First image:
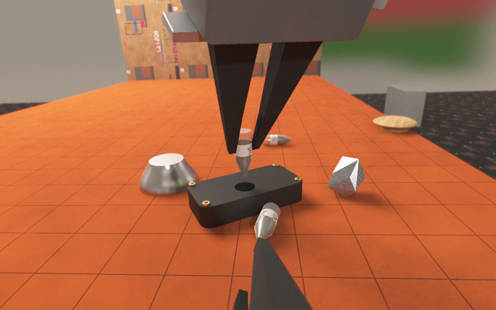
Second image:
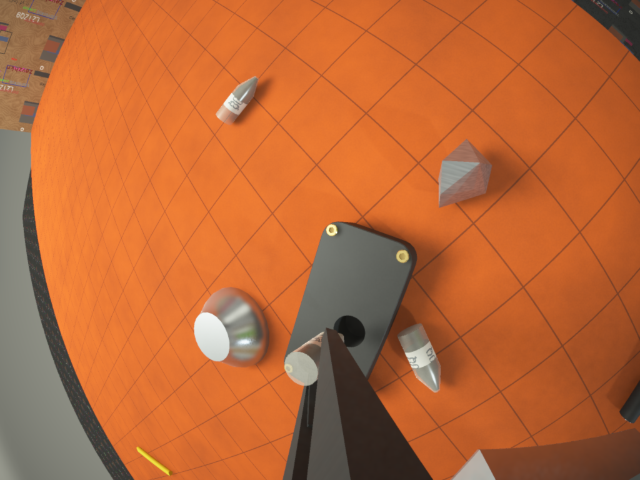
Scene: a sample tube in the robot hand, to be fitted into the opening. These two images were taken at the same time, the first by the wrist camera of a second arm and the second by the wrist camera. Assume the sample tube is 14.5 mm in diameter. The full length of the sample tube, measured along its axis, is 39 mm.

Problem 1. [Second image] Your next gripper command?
It's lined up and straight, so slide it straight in.
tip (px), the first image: (244, 175)
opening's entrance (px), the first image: (244, 186)
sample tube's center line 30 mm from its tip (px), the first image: (242, 141)
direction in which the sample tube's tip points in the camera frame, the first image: [0.04, 0.94, 0.35]
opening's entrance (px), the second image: (349, 331)
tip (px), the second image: (340, 337)
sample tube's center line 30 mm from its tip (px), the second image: (312, 359)
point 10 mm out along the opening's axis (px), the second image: (341, 337)
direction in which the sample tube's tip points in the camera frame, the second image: [0.44, -0.03, 0.90]
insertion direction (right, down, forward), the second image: [0.44, -0.03, 0.90]
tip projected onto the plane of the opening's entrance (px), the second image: (347, 330)
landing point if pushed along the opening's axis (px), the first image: (244, 186)
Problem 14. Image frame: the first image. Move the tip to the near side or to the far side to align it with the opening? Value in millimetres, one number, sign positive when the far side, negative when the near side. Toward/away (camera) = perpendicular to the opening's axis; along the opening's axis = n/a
-0.8
